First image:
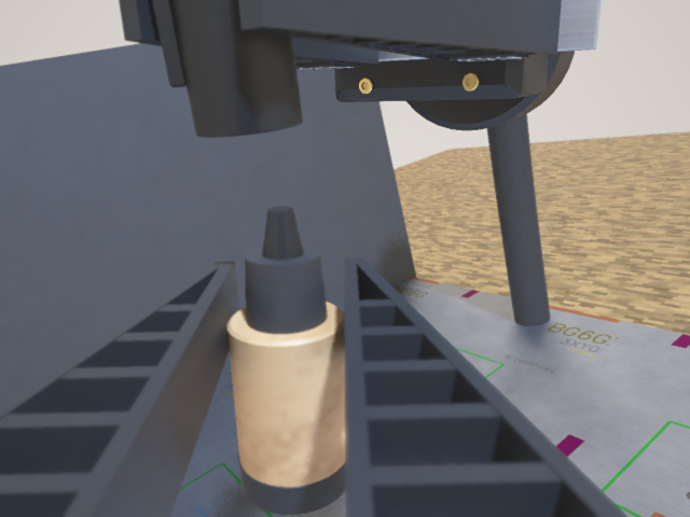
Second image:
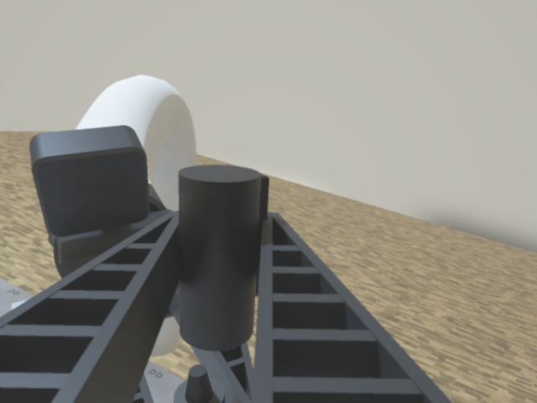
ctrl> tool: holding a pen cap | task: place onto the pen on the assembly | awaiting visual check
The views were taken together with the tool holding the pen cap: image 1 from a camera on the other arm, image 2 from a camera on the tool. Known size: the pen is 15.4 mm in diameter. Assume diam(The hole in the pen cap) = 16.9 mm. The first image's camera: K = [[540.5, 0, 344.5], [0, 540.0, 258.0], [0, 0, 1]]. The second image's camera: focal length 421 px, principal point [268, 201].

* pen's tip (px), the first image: [280, 208]
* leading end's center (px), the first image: [250, 128]
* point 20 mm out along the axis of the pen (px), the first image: [273, 91]
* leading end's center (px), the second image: [217, 329]
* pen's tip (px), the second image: [197, 370]
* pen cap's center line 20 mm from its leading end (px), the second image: [218, 257]
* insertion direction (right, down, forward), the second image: [-0.01, 0.93, 0.36]
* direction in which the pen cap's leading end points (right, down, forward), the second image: [-0.05, 0.96, 0.27]
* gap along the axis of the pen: 13.8 mm
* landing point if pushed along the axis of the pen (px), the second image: [218, 372]
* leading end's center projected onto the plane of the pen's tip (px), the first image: [255, 206]
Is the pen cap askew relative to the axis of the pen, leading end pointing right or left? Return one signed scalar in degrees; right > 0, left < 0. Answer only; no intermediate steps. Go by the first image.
5
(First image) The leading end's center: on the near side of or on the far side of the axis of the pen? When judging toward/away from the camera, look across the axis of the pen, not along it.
far side
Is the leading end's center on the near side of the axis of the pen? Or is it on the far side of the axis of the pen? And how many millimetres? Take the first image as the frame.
far side, 3.7 mm
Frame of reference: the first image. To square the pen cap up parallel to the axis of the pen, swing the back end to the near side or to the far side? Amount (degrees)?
far side, 3°
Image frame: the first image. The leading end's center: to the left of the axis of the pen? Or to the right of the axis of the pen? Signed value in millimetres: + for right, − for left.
-4.4
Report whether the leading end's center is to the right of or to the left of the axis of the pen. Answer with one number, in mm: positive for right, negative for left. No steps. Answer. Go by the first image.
-4.4
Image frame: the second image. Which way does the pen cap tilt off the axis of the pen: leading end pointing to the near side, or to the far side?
near side
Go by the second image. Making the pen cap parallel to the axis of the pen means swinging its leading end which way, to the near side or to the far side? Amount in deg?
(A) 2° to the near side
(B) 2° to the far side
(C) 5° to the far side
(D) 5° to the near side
C
